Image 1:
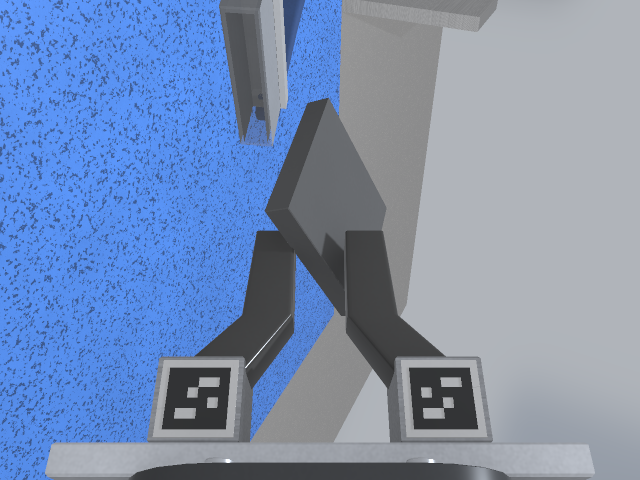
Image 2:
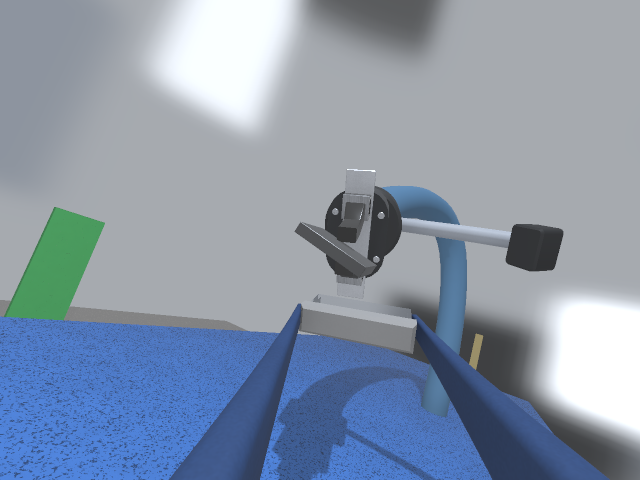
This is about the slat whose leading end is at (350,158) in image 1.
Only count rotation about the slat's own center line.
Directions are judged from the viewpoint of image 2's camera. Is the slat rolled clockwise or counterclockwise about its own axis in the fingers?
Clockwise

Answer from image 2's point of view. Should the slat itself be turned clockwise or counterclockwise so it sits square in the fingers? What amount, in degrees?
Counterclockwise, 26°

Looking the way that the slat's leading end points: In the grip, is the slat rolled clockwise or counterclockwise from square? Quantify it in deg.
Counterclockwise, 26°

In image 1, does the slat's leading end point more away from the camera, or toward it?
Away

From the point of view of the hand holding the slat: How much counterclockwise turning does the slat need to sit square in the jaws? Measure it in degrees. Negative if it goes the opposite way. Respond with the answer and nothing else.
-26
